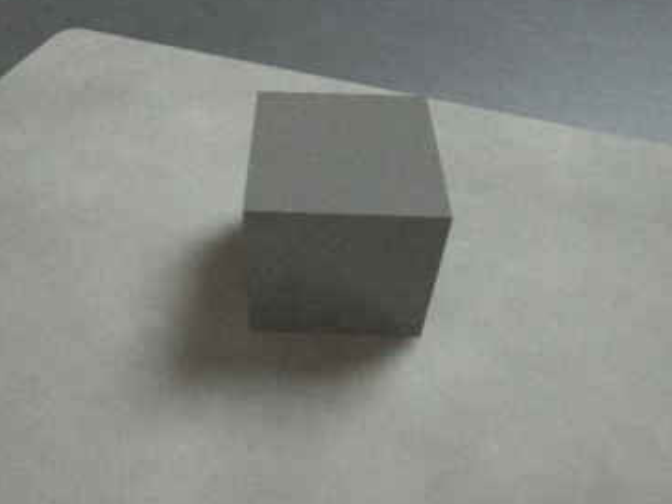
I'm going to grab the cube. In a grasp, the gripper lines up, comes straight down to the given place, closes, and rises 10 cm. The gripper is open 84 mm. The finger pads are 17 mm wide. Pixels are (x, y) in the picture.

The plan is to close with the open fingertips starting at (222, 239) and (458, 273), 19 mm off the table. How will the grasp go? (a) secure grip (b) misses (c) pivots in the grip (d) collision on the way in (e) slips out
a
